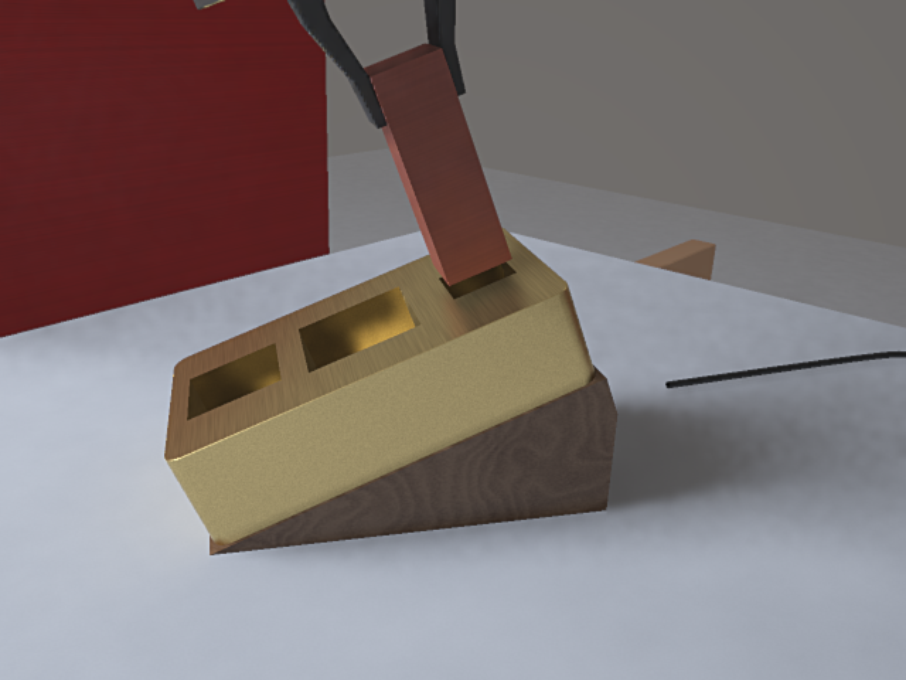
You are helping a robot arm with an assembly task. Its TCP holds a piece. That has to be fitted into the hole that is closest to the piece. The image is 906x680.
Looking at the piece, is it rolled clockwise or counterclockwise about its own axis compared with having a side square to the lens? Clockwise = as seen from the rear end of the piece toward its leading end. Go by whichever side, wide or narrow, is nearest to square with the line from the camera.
counterclockwise

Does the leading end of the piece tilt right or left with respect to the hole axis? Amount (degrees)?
left, 0.1 degrees

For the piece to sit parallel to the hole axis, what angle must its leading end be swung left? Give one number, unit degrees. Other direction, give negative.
-0.1

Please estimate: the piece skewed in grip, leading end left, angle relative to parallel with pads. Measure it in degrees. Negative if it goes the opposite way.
0.0

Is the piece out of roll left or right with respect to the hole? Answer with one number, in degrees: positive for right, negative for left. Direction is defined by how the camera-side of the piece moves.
0.0

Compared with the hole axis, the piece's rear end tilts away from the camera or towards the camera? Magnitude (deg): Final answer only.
towards, 0.2 degrees

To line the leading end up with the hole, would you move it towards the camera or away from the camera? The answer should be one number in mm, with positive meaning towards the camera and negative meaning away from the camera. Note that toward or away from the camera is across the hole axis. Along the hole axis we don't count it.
0.0

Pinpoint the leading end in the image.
(471, 262)

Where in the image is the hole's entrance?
(476, 275)

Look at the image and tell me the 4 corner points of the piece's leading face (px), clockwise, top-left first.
(433, 265), (492, 240), (512, 259), (449, 286)

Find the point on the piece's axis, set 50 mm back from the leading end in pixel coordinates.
(433, 154)

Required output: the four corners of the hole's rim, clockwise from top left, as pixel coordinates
(438, 278), (497, 253), (517, 272), (454, 299)

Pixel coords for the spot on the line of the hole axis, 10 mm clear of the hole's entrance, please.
(469, 255)

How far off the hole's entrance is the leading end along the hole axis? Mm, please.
6.5 mm

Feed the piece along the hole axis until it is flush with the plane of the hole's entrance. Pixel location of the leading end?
(476, 275)
